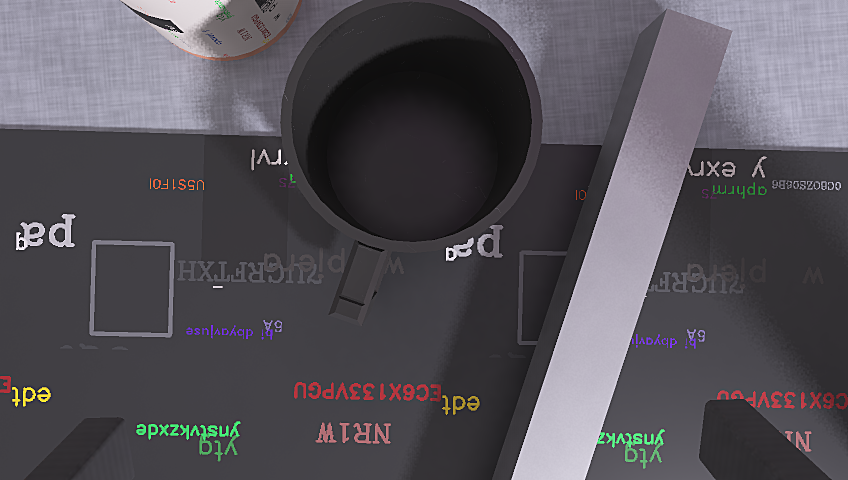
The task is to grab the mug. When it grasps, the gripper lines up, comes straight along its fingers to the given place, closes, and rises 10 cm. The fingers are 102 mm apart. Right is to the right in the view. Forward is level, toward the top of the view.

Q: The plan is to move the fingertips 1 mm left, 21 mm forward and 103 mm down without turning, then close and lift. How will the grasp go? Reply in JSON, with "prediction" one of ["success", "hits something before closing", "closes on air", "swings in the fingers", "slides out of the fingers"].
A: {"prediction": "success"}

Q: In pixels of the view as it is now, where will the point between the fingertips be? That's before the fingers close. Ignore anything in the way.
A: (413, 282)

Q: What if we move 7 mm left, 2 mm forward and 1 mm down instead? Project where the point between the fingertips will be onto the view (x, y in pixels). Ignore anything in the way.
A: (380, 423)

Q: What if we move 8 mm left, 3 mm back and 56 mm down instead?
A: (388, 381)
